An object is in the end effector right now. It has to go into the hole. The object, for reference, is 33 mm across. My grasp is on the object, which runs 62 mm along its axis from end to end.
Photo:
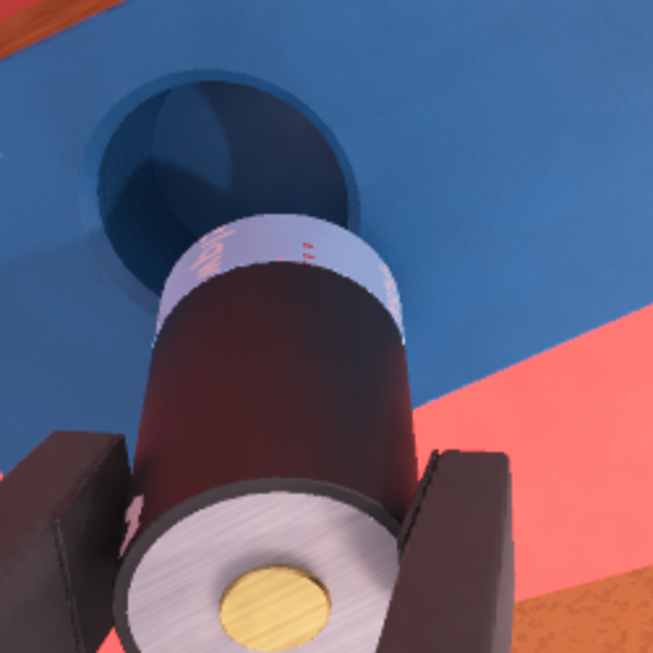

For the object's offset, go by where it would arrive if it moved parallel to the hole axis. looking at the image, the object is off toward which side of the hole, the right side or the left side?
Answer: the right side
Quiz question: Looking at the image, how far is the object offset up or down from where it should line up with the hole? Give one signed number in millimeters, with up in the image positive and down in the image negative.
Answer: -15.2 mm
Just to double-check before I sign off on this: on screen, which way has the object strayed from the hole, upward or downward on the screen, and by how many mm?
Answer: Downward, 15.2 mm
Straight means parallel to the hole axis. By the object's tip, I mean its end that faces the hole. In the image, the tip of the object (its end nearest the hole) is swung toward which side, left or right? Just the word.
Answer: left
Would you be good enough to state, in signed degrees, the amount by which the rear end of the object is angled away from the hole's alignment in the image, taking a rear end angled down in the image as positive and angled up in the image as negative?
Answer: +11°
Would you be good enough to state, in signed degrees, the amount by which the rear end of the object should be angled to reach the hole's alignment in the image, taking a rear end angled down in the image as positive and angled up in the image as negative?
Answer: -11°
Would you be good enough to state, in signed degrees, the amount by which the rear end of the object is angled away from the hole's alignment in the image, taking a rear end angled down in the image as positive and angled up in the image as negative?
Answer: +11°
